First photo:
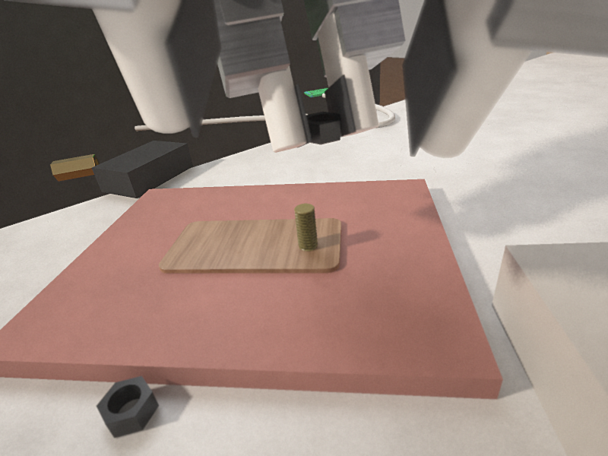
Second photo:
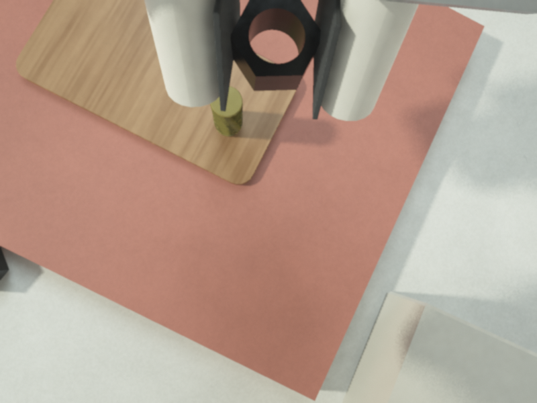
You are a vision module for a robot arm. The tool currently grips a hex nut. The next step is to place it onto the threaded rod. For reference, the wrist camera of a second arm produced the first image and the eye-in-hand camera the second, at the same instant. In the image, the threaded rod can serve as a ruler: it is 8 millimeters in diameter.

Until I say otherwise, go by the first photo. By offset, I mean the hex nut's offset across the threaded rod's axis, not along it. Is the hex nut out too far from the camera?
Yes

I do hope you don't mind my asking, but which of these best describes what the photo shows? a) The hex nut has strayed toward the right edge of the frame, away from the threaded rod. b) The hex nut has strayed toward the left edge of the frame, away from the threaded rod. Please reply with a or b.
a

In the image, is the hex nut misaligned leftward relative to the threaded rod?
No
